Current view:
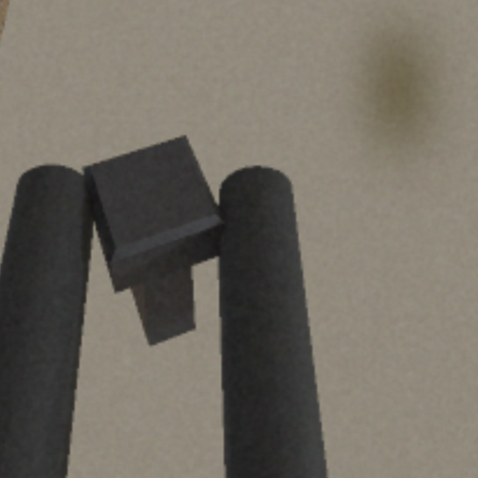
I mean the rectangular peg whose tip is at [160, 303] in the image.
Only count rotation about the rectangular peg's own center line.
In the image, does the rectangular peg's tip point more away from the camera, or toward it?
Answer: away
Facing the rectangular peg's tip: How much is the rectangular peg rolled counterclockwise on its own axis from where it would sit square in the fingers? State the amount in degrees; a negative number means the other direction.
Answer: -19.7
